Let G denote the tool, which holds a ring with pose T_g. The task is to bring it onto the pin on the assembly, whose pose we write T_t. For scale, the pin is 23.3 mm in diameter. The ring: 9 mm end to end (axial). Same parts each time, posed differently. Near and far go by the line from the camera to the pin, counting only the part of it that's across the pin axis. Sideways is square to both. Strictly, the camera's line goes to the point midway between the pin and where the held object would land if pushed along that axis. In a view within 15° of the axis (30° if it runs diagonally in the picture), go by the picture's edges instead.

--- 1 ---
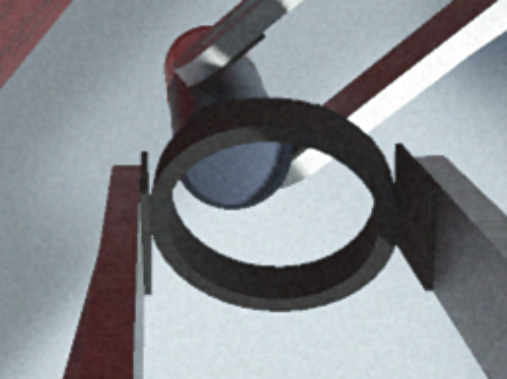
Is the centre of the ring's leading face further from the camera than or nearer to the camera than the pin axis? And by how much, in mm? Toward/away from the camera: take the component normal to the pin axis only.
1.7 mm further
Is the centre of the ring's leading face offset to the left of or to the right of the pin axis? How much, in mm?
4.5 mm right
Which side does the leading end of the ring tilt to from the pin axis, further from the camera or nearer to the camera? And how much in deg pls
16° nearer
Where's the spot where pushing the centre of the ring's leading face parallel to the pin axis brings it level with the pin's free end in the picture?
(258, 160)
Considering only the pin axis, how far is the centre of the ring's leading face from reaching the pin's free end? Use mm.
18.3 mm

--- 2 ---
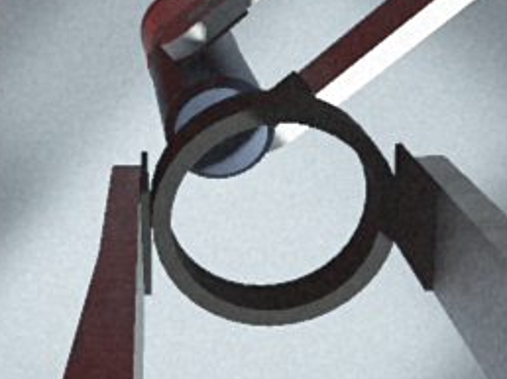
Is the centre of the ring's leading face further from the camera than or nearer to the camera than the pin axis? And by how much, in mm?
2.1 mm further
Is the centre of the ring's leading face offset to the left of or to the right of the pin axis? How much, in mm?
3.1 mm right
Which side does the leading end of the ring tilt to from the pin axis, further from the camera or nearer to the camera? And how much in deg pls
0°
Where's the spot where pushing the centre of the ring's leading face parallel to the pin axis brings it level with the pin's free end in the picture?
(238, 135)
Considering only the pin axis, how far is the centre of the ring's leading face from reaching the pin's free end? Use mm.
29.7 mm

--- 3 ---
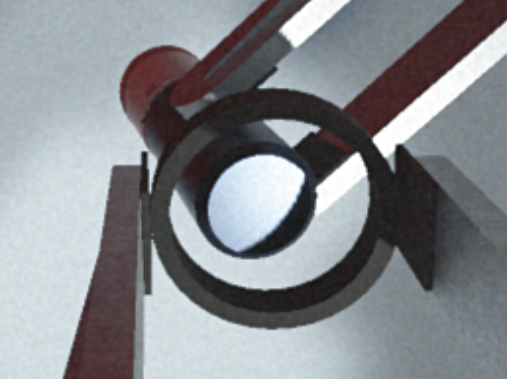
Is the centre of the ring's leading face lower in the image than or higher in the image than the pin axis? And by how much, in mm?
2.8 mm higher
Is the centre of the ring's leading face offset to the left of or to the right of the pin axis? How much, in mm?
0.2 mm left
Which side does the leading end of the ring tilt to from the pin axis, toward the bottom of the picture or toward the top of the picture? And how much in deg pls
0°
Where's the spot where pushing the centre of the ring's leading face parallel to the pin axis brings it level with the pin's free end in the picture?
(260, 191)
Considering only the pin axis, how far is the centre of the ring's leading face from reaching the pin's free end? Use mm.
4.1 mm

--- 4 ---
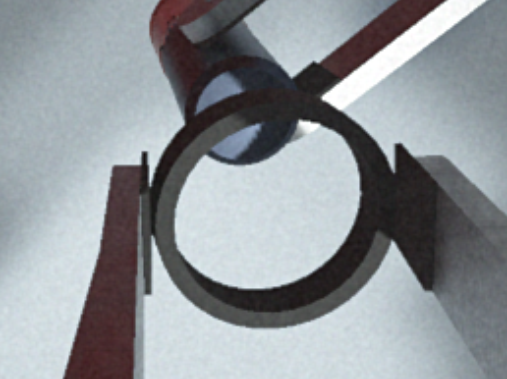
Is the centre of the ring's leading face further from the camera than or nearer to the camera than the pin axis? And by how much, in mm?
7.1 mm further
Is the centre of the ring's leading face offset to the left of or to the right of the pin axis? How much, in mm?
4.5 mm left
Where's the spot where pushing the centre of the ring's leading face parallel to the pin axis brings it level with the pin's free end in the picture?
(240, 154)
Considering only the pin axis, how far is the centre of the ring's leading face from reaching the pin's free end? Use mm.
22.7 mm

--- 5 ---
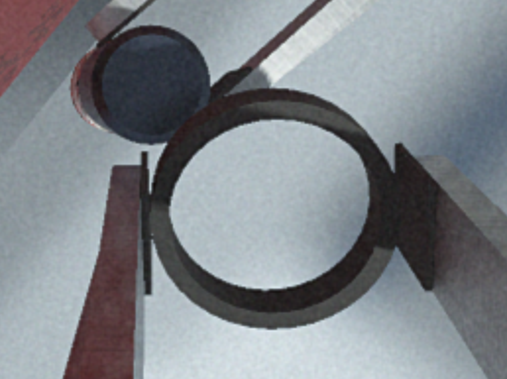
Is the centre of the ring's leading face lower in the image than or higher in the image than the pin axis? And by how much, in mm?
20.4 mm lower
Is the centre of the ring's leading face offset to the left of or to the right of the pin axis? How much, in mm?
18.4 mm right
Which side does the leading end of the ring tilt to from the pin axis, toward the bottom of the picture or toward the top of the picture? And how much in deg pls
15° up
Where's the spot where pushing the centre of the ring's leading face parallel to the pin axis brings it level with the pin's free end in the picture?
(248, 191)
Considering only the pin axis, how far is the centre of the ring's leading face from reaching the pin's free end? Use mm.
Hard to tell from nearly end-on: roughly 0 to 17 mm. A look from the side would help.

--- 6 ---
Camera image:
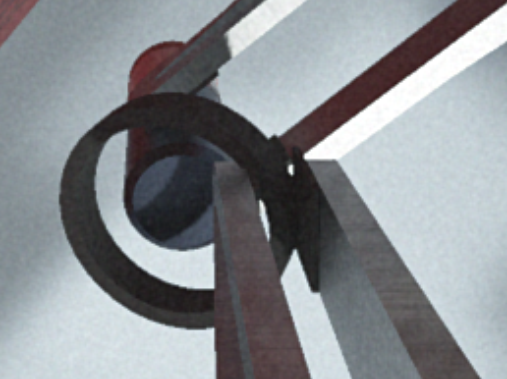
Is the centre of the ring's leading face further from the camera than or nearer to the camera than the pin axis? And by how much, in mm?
6.1 mm nearer
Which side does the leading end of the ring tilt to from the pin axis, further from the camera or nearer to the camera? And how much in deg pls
0°
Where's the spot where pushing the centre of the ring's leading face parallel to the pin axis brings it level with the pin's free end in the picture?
(181, 172)
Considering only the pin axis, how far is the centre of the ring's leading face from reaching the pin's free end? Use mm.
13.4 mm

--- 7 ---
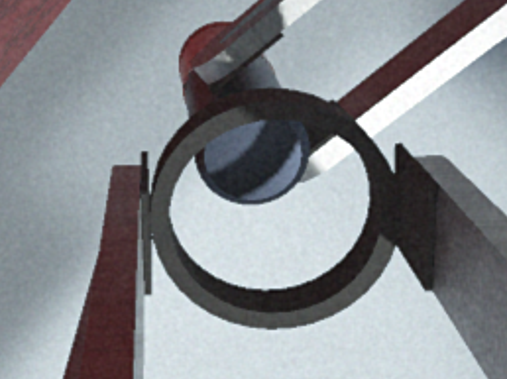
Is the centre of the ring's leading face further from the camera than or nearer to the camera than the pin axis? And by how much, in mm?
0.0 mm
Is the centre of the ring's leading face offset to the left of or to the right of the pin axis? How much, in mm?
0.0 mm
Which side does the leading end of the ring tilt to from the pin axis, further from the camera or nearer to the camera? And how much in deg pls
0°
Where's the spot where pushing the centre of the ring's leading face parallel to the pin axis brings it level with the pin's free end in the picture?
(252, 155)
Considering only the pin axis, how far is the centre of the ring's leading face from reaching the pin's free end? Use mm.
23.5 mm

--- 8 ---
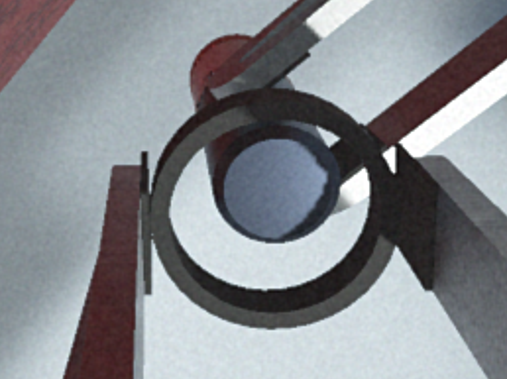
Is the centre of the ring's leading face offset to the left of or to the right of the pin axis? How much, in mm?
2.2 mm left
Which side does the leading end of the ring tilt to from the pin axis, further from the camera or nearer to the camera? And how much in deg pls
0°
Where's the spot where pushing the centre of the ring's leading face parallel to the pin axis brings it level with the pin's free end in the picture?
(263, 189)
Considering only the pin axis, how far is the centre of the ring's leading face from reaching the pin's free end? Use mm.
5.1 mm
